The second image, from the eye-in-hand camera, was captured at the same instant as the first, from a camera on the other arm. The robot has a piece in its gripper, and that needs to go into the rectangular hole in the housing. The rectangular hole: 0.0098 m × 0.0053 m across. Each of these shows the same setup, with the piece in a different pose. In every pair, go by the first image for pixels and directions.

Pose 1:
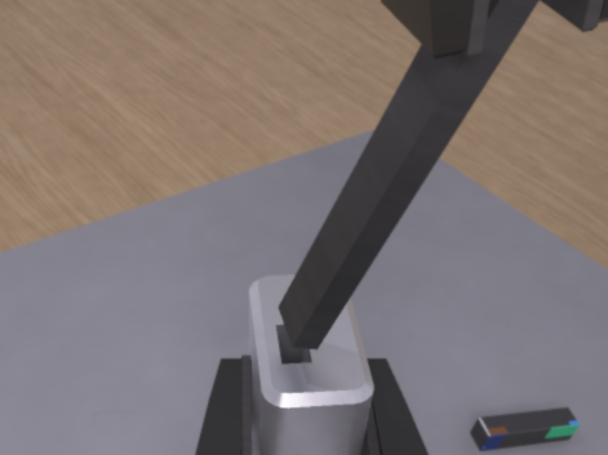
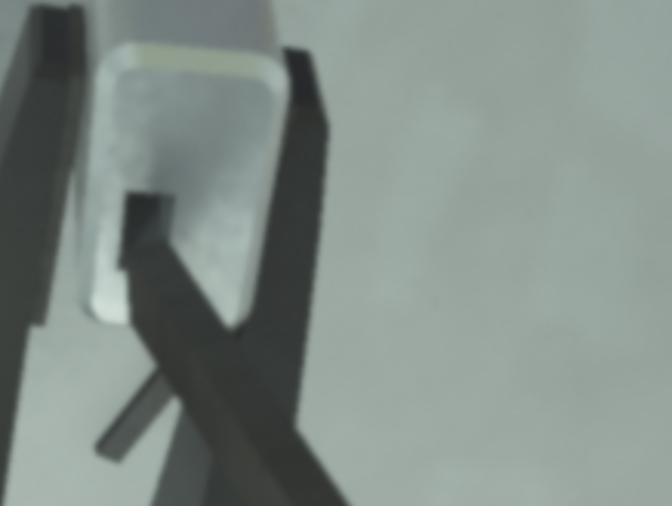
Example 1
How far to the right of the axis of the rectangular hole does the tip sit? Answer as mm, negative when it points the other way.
0

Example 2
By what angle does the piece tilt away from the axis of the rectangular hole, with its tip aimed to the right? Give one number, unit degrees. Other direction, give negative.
-21

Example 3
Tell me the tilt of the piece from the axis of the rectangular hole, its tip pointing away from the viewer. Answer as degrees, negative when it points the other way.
-3

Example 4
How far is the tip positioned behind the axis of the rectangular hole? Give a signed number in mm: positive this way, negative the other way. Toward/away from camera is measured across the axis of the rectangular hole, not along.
-2
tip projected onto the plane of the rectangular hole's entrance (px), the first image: [295, 351]

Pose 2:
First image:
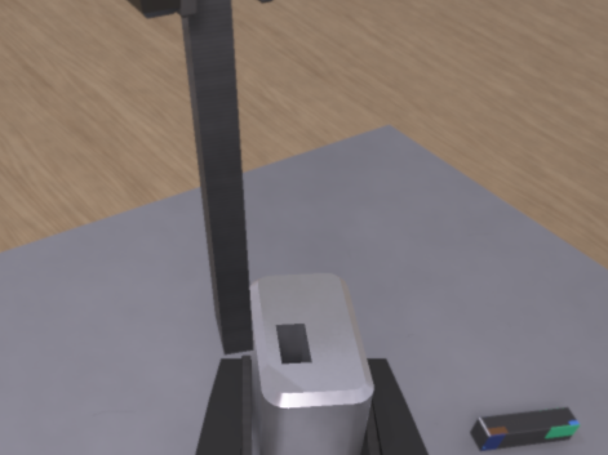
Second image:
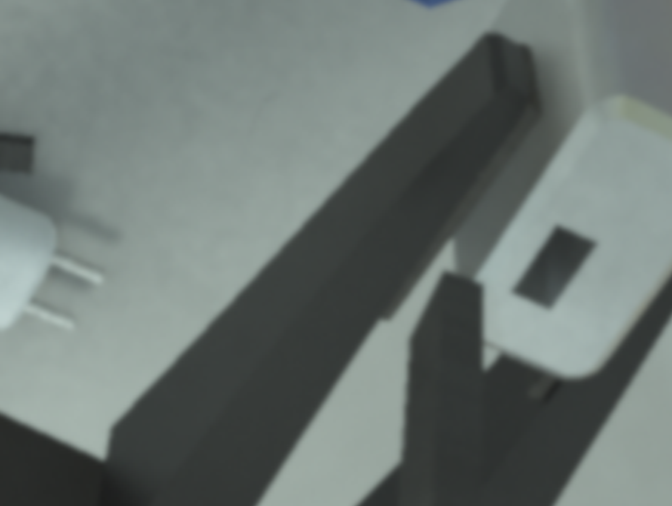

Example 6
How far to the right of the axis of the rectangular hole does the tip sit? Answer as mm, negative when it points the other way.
-10

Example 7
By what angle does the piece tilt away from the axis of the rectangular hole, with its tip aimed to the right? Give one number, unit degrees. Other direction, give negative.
3

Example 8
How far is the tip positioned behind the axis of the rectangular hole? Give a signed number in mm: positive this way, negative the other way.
-7
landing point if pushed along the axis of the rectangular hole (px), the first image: [234, 368]
